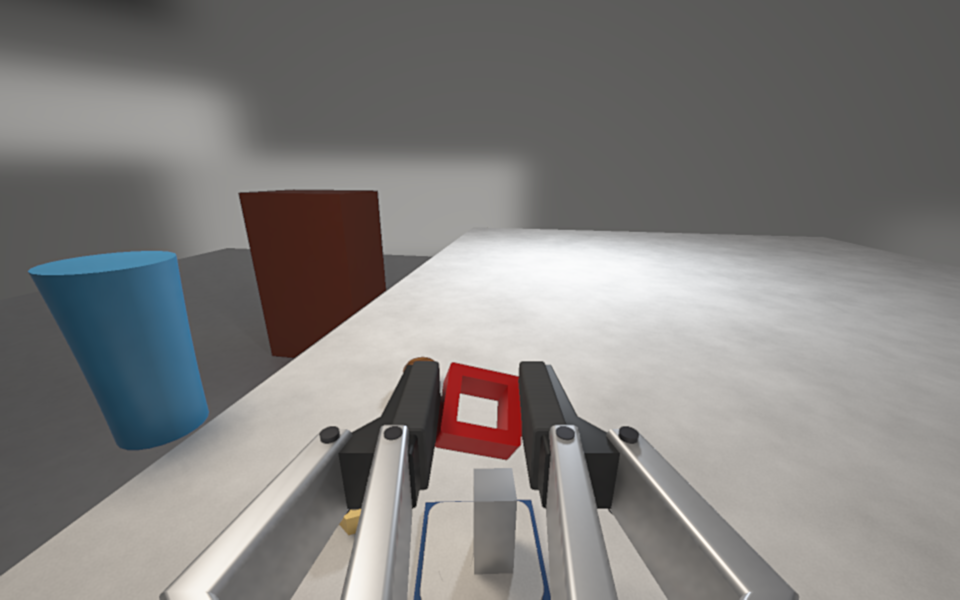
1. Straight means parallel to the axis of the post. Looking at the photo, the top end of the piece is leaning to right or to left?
right
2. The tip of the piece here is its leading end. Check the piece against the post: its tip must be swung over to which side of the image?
Right
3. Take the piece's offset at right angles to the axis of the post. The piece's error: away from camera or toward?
Toward the camera.
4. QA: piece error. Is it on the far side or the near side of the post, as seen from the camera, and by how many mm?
Near side, 3.1 mm
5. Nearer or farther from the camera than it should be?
nearer
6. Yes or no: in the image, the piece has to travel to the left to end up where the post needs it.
No
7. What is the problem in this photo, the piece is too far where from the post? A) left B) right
A
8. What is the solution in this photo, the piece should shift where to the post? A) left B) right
B
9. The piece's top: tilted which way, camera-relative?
Toward the camera.
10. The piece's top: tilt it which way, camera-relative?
Away from the camera.
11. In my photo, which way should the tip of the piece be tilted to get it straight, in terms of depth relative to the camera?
Toward the camera
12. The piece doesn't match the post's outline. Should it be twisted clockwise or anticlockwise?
anticlockwise
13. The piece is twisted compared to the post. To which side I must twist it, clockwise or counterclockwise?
Counterclockwise
